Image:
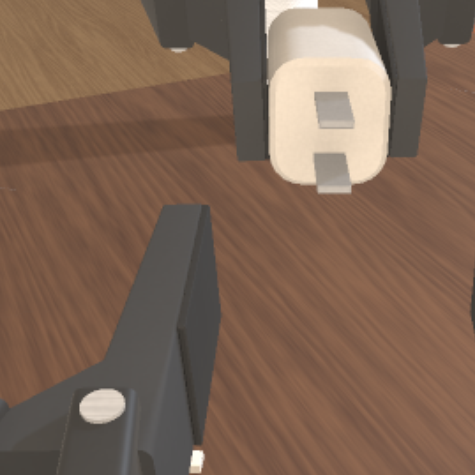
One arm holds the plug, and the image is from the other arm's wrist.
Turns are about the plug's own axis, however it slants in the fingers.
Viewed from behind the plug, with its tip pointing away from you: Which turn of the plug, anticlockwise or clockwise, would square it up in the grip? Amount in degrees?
Clockwise, 1 degree
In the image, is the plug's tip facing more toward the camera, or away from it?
Toward
